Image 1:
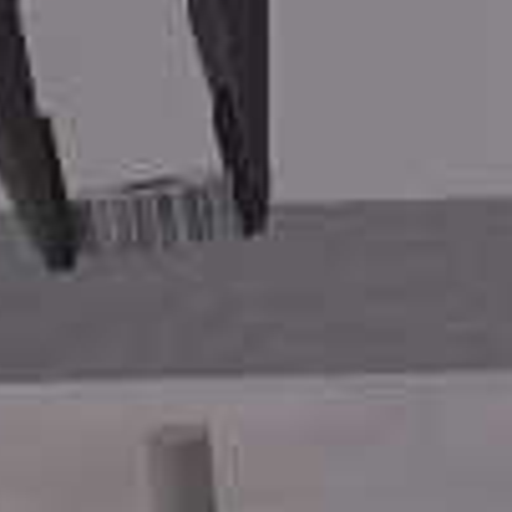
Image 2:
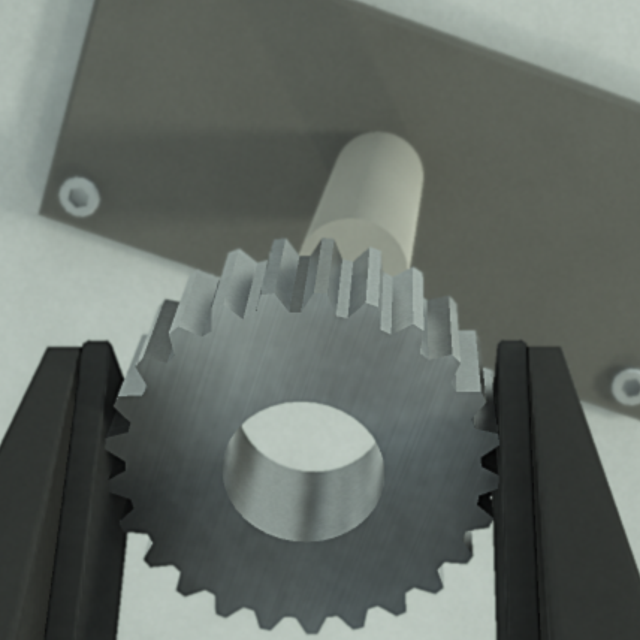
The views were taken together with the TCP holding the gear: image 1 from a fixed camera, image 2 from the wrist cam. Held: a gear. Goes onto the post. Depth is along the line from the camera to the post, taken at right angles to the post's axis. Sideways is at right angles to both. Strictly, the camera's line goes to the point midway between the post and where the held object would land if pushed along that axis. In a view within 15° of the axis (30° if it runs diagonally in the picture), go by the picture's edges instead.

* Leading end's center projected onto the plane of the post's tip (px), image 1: [177, 434]
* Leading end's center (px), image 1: [159, 239]
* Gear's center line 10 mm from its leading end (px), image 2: [304, 466]

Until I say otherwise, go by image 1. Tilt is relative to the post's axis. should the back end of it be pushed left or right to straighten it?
right

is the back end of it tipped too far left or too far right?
left
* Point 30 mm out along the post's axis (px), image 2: [325, 370]
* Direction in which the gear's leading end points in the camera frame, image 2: [0.00, -0.44, 0.90]
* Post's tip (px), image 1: [176, 433]
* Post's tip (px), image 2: [352, 272]
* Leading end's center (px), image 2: [312, 407]

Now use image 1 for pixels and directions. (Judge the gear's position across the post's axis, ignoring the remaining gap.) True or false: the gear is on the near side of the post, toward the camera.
True

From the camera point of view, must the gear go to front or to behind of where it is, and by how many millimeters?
To behind, 0.7 mm
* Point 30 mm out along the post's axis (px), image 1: [163, 289]

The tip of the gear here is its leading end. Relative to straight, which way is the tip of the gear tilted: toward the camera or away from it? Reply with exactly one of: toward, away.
toward

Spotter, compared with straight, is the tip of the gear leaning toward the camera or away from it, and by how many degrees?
Toward the camera, 5°
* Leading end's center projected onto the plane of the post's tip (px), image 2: [351, 266]
